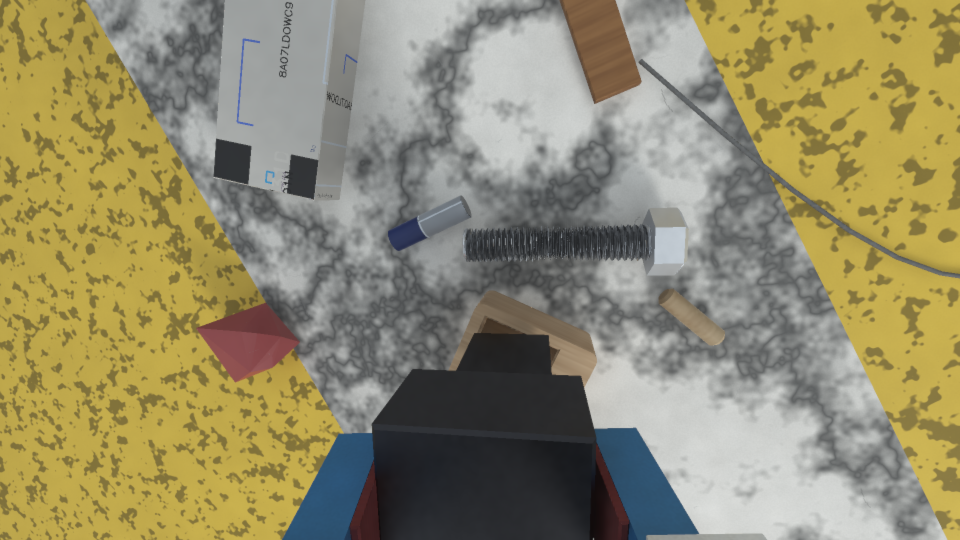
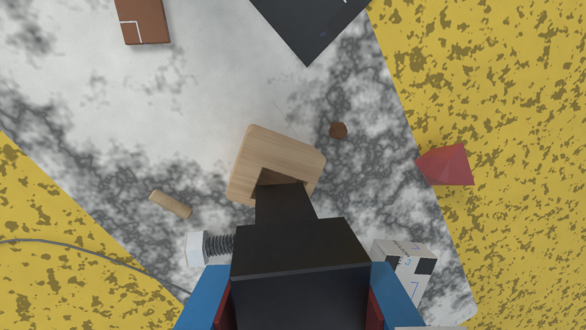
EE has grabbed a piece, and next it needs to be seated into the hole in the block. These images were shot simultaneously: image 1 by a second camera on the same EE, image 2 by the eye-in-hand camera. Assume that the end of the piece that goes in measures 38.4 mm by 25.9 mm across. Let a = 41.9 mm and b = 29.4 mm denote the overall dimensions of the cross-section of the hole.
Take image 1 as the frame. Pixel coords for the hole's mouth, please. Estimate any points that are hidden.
(510, 357)

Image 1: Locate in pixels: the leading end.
(511, 356)

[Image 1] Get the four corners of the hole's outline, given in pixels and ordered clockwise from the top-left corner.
(485, 317), (557, 350), (535, 396), (465, 363)

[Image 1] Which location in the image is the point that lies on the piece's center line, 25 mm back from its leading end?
(507, 376)

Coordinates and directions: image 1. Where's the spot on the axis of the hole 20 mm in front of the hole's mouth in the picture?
(506, 372)

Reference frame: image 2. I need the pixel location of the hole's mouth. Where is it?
(279, 190)

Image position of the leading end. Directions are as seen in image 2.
(279, 197)

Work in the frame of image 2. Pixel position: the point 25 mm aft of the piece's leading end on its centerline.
(282, 212)

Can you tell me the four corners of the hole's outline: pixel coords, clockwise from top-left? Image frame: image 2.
(262, 167), (308, 183), (295, 211), (250, 198)

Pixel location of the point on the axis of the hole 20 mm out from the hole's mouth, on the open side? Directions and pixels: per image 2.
(282, 200)

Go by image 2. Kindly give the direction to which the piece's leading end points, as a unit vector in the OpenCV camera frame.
[-0.13, -0.31, 0.94]

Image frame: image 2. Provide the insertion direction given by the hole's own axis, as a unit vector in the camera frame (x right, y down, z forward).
[-0.17, -0.30, 0.94]

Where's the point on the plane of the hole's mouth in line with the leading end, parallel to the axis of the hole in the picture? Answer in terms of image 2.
(278, 194)

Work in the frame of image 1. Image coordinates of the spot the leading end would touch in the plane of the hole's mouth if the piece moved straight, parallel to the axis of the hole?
(512, 351)

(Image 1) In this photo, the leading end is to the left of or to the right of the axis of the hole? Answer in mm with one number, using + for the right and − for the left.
0

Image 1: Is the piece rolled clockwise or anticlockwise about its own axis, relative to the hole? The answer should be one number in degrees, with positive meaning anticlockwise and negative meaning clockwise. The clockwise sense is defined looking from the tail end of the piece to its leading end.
24

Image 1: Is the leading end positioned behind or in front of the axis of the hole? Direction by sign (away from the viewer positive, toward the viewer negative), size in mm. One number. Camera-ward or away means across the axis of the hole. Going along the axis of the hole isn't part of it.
-3

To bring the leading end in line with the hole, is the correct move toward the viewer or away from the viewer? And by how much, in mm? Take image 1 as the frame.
3 mm away

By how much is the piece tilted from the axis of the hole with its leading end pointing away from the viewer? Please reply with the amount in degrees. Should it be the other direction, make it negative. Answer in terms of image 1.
1

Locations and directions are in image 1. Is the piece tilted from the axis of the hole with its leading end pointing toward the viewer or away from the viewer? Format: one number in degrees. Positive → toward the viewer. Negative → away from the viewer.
-1

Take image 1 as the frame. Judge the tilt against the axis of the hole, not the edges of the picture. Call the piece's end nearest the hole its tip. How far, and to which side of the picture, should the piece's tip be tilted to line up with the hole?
2° to the right

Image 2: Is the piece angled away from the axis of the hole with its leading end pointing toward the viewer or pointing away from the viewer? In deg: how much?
0°
